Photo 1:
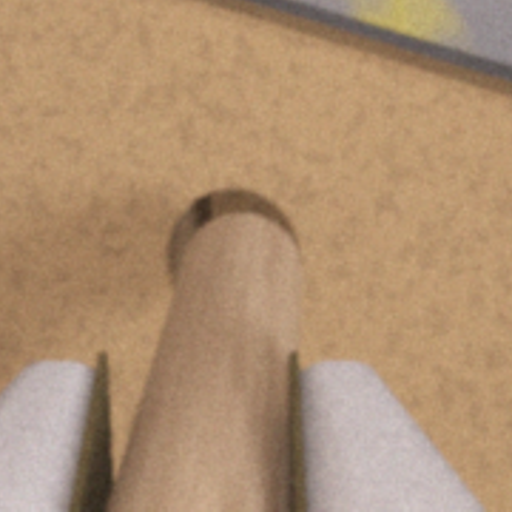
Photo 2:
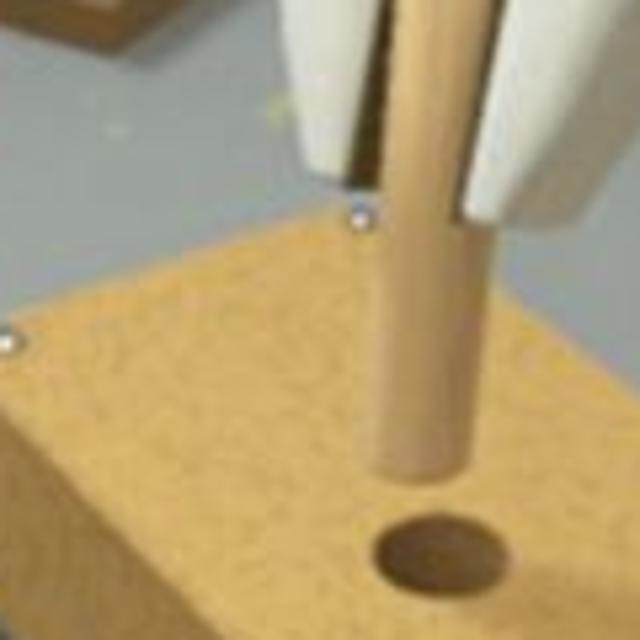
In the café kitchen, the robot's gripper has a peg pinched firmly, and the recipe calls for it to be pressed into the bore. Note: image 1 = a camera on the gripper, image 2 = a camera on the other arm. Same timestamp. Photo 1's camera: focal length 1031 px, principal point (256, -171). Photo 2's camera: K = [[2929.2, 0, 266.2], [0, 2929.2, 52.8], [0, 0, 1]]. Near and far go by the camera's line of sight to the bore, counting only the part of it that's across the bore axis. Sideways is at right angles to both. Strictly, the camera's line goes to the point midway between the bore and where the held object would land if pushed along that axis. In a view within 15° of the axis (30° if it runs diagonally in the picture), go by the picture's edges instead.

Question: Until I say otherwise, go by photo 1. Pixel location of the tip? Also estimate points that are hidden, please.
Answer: (243, 267)
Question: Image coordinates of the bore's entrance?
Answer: (232, 258)
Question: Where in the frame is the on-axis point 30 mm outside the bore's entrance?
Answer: (173, 366)
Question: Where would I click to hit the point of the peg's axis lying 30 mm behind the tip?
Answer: (205, 485)
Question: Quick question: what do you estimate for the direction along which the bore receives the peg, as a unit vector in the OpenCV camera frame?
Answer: [0.12, 0.15, 0.98]
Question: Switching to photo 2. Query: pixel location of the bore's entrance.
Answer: (442, 554)
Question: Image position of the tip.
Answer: (412, 464)
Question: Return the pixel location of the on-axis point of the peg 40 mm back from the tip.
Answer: (453, 57)
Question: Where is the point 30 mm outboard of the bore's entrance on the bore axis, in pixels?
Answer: (451, 285)
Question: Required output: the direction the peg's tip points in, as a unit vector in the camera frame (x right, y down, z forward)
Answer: [-0.08, 0.95, 0.31]
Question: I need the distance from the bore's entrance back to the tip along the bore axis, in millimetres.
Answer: 10.2 mm
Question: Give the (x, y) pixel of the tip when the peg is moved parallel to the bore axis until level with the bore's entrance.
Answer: (410, 552)
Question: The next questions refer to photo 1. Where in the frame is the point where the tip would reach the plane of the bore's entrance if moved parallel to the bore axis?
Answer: (256, 239)
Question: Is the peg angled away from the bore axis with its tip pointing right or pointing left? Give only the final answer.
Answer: Left
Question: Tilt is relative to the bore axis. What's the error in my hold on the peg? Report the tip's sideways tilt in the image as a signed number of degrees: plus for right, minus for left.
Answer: -7°
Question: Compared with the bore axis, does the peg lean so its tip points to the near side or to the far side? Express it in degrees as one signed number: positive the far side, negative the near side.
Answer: -8
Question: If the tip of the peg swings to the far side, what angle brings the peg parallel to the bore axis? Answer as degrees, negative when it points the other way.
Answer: +8
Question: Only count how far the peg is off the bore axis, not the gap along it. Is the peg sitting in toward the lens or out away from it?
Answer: in
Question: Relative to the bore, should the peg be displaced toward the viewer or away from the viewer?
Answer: Away from the viewer
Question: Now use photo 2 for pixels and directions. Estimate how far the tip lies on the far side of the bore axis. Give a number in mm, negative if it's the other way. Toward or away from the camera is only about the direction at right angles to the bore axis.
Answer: 0.0
